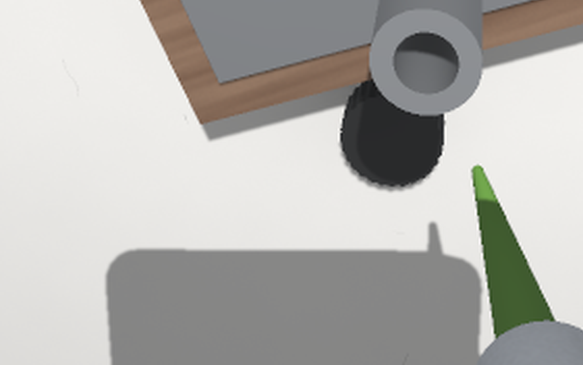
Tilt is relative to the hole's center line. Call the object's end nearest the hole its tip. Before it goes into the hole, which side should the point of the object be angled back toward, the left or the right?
It should be angled back toward the right.
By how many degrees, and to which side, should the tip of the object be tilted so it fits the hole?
8° to the right
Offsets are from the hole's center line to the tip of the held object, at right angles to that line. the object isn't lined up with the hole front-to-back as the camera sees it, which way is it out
back, away from the camera
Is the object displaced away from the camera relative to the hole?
Yes
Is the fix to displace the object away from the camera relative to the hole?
No
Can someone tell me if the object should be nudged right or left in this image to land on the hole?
It should be nudged left.
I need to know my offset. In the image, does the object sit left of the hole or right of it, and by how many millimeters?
Right of it, 8 mm
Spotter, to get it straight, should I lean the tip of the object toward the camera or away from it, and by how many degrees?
Toward the camera, 2°
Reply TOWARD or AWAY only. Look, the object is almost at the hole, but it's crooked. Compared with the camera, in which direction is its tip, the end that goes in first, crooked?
AWAY
